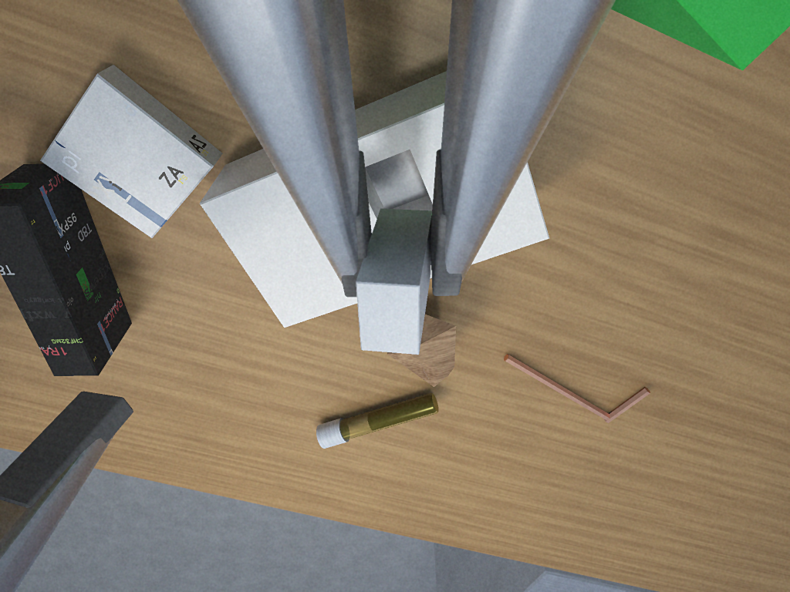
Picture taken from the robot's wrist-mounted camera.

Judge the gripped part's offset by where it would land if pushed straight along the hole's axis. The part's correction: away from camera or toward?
Away from the camera.
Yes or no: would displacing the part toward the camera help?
No
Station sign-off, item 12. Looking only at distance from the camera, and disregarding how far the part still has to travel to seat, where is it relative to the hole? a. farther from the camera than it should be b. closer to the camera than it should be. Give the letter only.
b
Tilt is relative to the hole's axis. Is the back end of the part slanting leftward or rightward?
It slants leftward.
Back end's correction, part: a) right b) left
a
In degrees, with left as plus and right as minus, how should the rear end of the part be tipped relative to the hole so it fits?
-8°
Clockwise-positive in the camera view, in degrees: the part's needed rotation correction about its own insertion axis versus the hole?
-21°
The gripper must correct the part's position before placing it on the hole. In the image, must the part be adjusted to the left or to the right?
To the left
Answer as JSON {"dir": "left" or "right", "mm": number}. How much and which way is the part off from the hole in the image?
{"dir": "right", "mm": 2.7}
